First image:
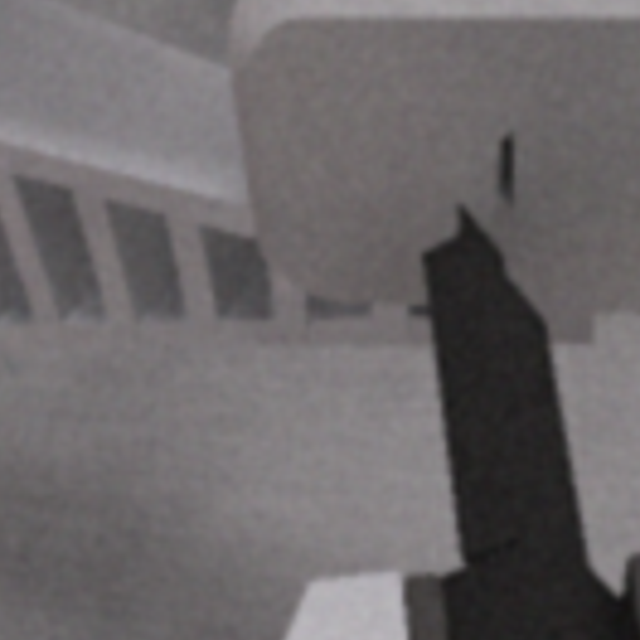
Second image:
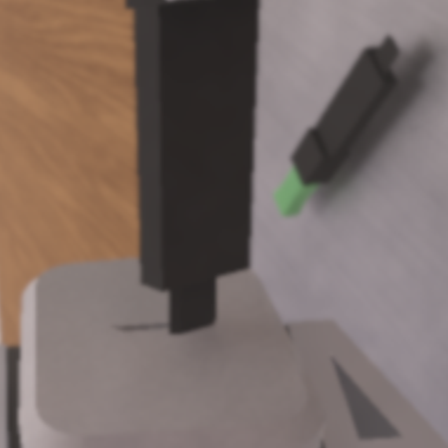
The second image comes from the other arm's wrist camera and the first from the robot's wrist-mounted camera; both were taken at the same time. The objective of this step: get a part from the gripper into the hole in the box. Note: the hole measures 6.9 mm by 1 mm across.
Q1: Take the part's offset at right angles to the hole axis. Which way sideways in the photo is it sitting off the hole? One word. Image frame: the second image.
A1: right
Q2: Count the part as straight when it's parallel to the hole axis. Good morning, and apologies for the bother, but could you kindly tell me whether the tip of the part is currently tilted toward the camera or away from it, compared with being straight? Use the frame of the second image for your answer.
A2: Toward
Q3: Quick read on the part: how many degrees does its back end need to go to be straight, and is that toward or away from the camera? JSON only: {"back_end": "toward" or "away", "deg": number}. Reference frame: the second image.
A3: {"back_end": "toward", "deg": 12}
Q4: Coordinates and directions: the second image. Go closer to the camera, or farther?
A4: Farther.
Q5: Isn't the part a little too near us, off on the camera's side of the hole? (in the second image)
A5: Yes
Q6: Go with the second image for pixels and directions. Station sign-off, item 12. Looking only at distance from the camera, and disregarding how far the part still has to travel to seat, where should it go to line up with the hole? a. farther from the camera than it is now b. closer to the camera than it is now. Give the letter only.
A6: a
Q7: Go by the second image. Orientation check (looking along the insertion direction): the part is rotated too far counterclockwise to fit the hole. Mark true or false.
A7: True
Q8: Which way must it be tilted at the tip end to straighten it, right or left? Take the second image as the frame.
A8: left
